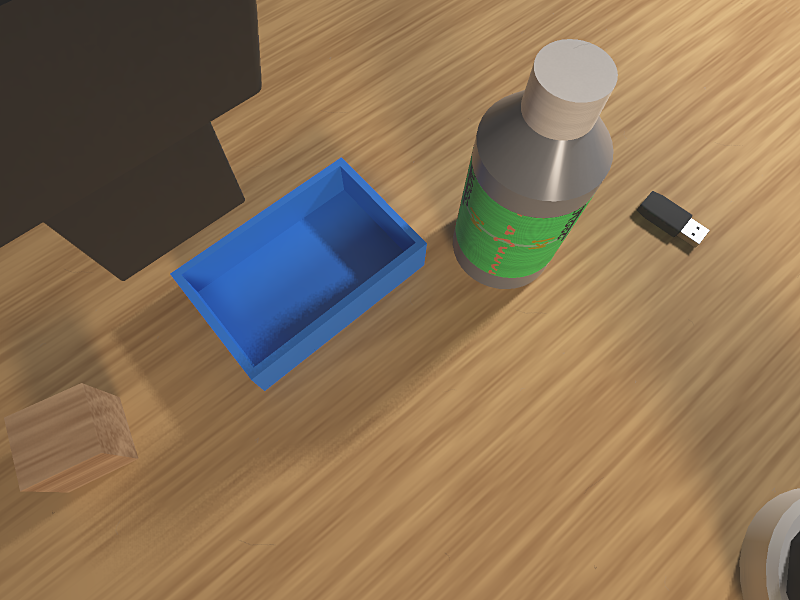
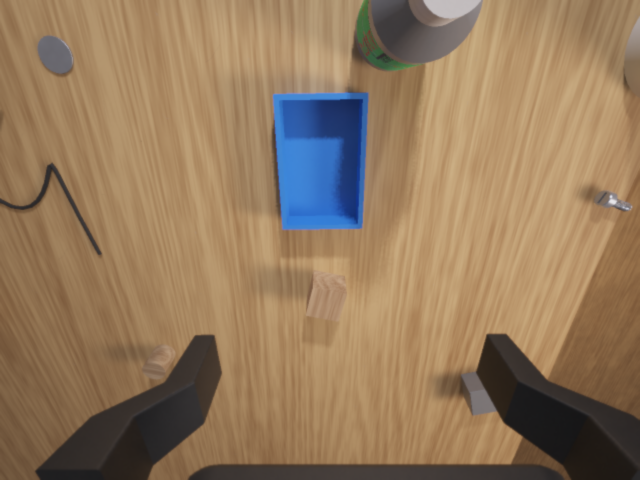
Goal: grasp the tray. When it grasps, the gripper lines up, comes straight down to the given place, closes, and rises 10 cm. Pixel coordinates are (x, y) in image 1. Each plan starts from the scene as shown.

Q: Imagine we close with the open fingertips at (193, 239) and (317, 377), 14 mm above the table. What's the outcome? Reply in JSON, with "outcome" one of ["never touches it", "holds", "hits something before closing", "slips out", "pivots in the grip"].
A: {"outcome": "holds"}

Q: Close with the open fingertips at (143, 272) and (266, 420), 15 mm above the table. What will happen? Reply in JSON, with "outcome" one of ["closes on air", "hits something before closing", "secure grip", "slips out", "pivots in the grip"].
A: {"outcome": "slips out"}

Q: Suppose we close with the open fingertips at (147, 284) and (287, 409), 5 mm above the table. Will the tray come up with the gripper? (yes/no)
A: no

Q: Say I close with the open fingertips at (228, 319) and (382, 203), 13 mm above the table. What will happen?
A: A finger hits the tray on the way in.

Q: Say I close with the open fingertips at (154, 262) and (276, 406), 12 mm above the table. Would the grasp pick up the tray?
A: Yes.

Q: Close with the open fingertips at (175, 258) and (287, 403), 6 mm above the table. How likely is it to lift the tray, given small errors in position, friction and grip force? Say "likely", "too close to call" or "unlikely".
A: likely

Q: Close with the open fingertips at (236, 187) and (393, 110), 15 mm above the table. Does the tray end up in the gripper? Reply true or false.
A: false

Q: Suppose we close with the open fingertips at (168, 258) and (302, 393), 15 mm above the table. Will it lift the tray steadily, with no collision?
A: Yes

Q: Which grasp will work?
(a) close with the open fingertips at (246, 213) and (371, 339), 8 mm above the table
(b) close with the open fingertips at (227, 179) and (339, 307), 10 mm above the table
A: (a)

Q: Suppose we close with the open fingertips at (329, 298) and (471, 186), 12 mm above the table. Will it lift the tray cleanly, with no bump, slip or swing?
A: No

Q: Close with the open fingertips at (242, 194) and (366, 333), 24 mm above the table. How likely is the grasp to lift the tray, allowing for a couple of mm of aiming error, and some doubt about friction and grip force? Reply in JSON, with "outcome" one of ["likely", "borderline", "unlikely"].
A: {"outcome": "borderline"}
